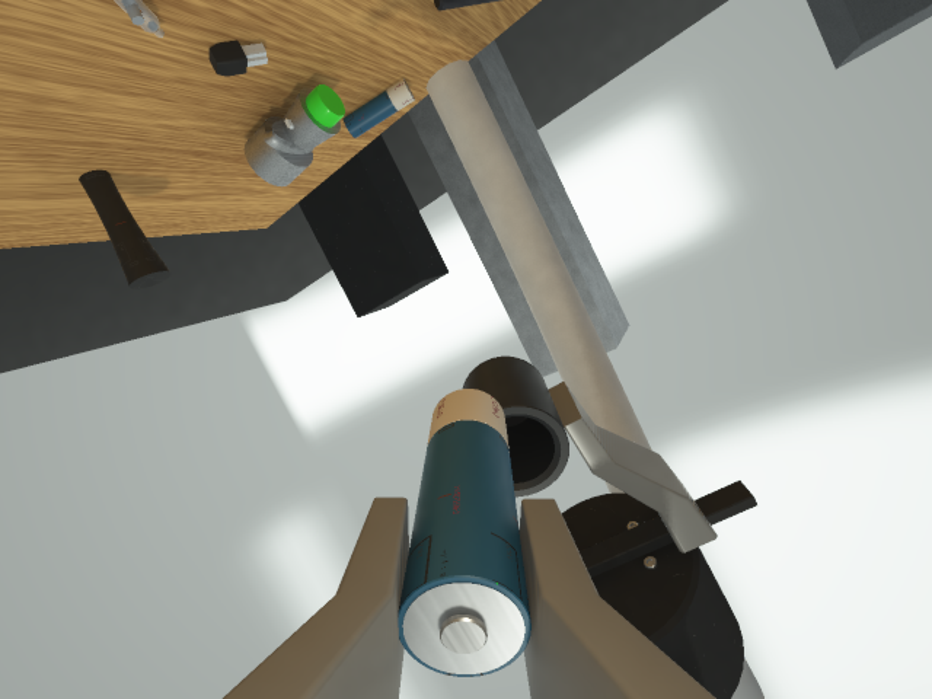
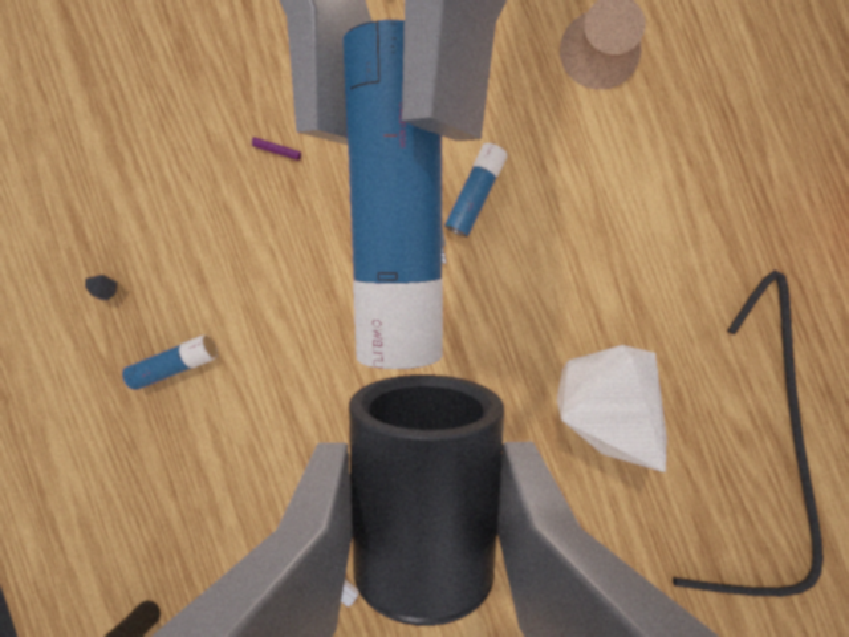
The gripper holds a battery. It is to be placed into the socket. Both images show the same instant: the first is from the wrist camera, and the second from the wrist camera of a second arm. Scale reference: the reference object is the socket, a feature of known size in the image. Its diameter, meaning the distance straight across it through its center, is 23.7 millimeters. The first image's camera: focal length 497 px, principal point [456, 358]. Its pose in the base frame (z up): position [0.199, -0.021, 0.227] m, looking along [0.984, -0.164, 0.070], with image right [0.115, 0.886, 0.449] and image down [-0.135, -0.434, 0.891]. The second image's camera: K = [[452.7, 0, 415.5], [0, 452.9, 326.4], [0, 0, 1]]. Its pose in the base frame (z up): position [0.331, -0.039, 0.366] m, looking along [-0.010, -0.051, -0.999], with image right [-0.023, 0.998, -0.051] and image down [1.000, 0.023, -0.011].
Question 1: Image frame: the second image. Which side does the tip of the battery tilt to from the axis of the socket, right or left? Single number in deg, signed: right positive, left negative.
1.3

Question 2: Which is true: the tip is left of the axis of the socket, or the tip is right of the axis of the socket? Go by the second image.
Left

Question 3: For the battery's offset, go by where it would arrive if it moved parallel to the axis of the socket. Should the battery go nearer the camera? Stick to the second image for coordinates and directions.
Yes

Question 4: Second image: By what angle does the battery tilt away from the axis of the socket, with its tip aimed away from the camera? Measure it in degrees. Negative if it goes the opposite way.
-1.9

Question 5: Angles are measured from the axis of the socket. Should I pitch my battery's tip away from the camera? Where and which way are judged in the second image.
Yes.

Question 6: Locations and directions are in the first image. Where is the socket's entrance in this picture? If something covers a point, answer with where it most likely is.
[516, 453]

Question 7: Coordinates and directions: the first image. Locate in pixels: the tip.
[468, 421]

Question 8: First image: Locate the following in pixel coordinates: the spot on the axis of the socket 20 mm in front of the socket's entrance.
[525, 494]

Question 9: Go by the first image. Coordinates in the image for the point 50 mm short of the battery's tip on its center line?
[465, 541]

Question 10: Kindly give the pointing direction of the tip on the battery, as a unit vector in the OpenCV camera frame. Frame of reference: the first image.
[0.03, -0.34, 0.94]

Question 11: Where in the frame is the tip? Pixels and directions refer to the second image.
[399, 357]

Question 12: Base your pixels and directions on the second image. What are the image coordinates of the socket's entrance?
[426, 400]

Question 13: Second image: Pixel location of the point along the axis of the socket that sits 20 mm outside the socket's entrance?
[427, 305]

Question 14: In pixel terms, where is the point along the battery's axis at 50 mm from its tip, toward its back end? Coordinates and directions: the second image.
[394, 140]

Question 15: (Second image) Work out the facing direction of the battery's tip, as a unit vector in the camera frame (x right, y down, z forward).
[0.01, 0.98, 0.21]

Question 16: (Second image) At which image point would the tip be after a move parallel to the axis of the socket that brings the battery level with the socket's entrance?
[399, 370]

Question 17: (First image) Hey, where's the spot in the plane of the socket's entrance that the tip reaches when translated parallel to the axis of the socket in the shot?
[468, 416]
